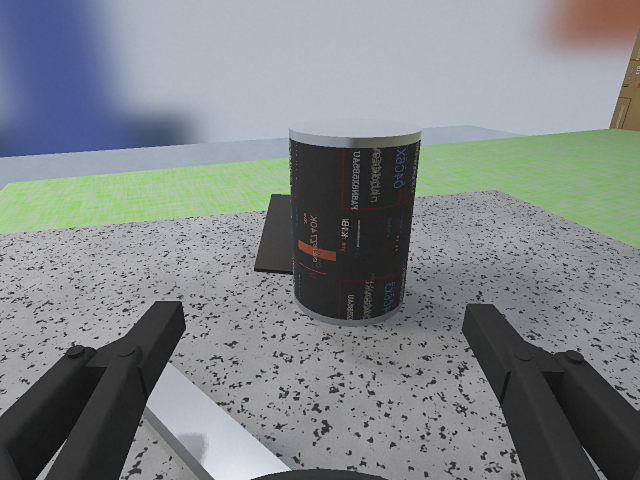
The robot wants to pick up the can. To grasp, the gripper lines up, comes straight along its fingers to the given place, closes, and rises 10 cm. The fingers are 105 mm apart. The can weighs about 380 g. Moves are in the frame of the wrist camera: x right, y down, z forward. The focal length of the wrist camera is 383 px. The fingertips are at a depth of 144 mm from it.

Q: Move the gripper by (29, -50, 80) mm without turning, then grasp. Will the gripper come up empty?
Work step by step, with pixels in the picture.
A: Open fingertips: (282, 203) and (462, 204)
Their height above the table: 68 mm
Way in: clear.
The fingers overlap it by 27 mm from their tips.
Width at the pads: 68 mm
Once gripped, the pads press on it about 20° from head-on.
Weight: about 380 g
Center of mass: (350, 217)
The pads can hold that.
Answer: No

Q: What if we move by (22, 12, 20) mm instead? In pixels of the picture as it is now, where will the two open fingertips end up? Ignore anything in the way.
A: (252, 333) and (497, 336)

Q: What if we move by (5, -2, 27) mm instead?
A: (216, 299) and (451, 301)

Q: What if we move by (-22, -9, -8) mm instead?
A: (115, 293) and (410, 296)

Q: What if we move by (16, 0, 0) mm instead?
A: (225, 315) and (505, 317)
